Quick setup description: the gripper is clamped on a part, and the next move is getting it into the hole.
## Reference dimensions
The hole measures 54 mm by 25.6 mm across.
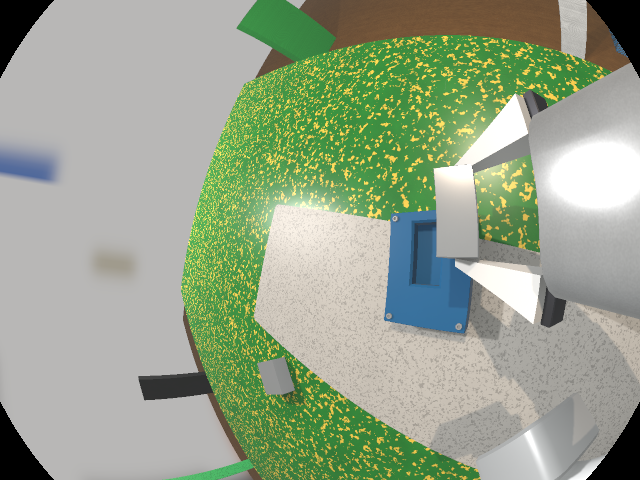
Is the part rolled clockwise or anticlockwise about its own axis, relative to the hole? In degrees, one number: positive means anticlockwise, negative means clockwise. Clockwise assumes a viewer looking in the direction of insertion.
0
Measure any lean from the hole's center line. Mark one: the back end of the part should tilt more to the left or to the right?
left
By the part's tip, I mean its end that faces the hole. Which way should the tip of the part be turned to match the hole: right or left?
Right
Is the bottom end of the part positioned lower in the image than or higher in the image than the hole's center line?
Higher
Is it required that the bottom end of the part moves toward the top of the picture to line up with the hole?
No
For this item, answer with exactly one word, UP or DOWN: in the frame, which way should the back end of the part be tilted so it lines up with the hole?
UP
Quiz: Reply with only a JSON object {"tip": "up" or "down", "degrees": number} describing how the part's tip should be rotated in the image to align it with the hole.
{"tip": "down", "degrees": 2}
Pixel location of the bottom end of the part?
(464, 225)
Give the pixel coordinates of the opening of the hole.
(426, 253)
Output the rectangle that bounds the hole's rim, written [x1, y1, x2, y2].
[410, 221, 440, 286]
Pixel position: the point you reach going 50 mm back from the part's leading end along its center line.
(457, 212)
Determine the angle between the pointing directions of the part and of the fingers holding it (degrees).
42 deg
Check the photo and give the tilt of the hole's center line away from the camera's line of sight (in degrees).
18 deg
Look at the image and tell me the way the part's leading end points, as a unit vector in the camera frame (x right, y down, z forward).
[0.66, 0.09, 0.75]
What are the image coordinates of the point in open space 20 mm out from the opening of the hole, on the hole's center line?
(418, 251)
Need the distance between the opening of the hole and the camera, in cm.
19.6 cm
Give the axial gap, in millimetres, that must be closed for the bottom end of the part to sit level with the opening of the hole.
Can't tell exactly at this size: roughly 0 to 8 mm. A closer look would help.
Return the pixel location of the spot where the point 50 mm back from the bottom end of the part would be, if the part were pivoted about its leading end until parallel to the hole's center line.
(452, 209)
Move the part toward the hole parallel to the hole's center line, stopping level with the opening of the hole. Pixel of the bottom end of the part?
(464, 225)
